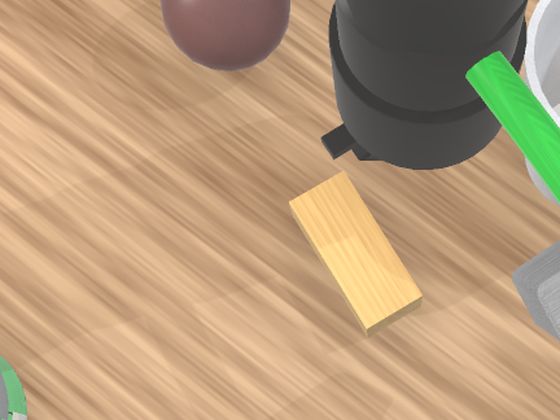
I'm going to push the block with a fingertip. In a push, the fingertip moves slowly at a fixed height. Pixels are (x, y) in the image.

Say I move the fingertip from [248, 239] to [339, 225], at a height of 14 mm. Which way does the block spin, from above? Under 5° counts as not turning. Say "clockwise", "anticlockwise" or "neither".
clockwise
